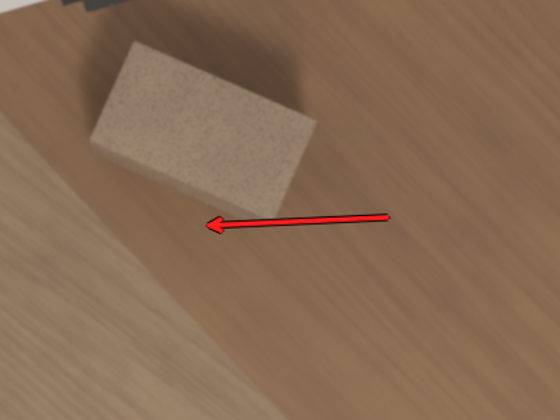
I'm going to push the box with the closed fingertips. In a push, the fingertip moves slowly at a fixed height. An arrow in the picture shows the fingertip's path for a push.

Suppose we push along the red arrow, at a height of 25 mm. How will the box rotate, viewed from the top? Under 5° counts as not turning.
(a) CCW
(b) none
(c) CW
c

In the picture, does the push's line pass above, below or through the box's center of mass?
Below it

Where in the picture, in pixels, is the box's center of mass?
(202, 138)
